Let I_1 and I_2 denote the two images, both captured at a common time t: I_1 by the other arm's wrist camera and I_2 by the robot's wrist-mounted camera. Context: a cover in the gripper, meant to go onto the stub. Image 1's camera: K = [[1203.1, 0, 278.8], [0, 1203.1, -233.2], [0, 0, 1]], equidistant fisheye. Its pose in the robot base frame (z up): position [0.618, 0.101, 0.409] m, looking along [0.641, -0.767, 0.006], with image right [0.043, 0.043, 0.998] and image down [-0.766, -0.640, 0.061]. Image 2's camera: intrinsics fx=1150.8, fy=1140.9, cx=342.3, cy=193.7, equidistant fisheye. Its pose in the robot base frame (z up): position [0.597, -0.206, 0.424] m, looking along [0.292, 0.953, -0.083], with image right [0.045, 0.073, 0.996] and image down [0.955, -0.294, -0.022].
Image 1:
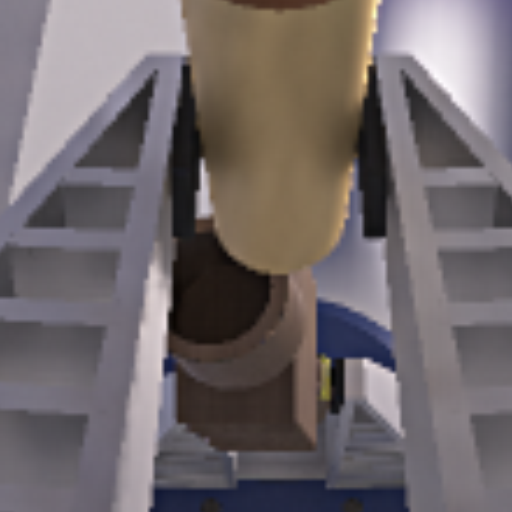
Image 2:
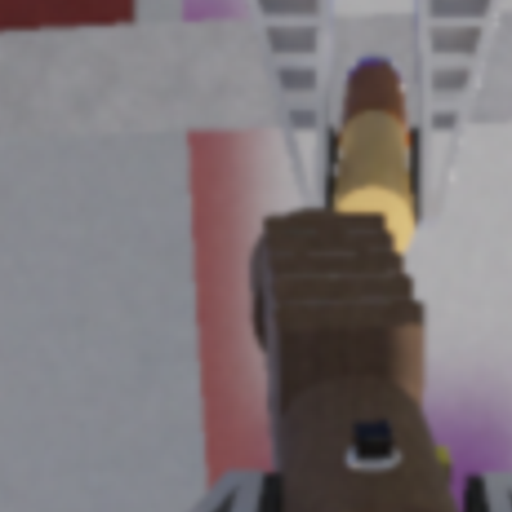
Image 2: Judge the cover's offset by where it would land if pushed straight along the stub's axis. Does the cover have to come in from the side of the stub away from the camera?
No
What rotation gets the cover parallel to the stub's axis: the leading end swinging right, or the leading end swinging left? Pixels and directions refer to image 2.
right
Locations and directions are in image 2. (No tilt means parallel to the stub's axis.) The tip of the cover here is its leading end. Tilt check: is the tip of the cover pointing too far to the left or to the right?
left
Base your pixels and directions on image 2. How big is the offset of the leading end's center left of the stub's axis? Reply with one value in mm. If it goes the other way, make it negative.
8.6
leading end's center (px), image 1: (210, 287)
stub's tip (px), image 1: (279, 211)
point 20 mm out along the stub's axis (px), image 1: (279, 263)
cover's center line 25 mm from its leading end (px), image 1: (242, 331)
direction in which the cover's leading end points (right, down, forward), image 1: [-0.13, -0.64, -0.76]
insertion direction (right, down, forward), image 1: [0.00, -0.64, -0.77]
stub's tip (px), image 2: (372, 227)
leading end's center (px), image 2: (314, 267)
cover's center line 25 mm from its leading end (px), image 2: (329, 336)
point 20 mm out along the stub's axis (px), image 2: (371, 268)
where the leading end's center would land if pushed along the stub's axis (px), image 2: (322, 216)
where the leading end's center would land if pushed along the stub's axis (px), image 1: (198, 226)
